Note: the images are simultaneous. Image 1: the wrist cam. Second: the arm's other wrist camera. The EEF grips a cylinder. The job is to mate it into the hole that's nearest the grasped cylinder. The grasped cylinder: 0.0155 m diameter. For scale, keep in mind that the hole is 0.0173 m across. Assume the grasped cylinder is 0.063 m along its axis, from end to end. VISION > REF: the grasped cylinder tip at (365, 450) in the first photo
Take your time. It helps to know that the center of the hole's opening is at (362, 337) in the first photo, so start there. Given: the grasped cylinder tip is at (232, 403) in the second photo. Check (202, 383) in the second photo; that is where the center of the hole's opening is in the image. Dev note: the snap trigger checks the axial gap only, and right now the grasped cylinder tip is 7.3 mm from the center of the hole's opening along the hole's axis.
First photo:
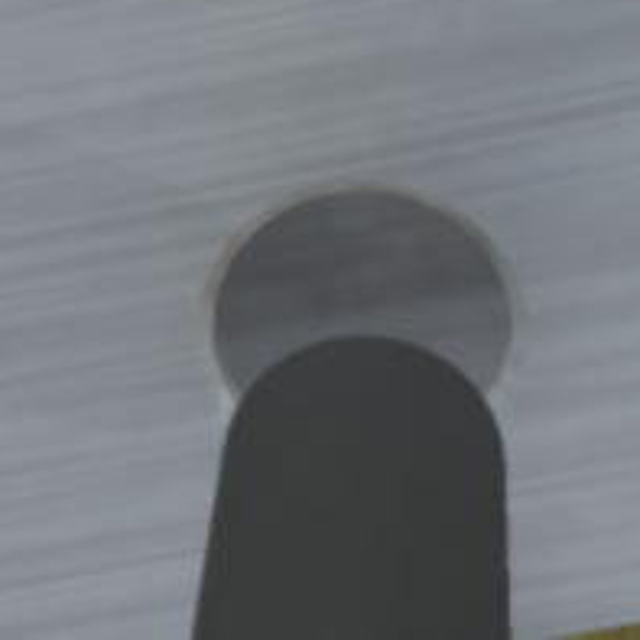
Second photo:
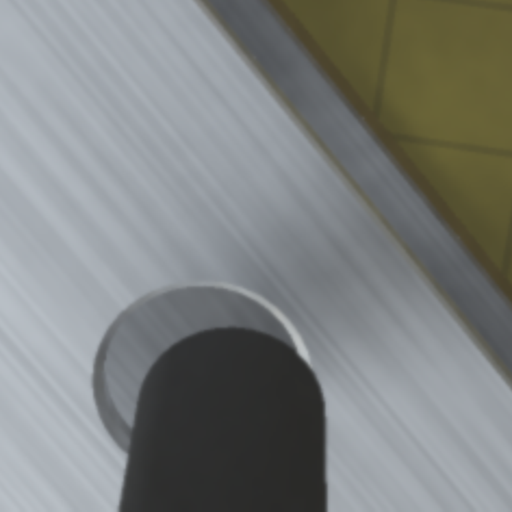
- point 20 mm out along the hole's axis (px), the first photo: (349, 503)
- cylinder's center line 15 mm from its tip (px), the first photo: (355, 585)
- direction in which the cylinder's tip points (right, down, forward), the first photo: [0.00, -0.24, 0.97]
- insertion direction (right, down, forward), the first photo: [0.00, -0.24, 0.97]
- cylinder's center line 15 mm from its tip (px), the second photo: (224, 495)
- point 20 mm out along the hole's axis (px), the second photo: (189, 501)
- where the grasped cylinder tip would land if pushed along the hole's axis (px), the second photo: (235, 363)
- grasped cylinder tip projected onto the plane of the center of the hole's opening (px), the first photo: (369, 392)
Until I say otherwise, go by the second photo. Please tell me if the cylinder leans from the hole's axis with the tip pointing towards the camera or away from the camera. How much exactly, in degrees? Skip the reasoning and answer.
0°
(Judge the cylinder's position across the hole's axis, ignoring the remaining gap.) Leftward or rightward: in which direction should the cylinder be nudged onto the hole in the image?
Leftward
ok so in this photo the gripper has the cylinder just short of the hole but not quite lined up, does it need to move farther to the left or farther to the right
farther to the left
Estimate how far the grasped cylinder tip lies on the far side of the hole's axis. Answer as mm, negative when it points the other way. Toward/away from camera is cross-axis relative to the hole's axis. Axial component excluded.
-2
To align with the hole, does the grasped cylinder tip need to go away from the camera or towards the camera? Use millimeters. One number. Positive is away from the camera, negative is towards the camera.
+2
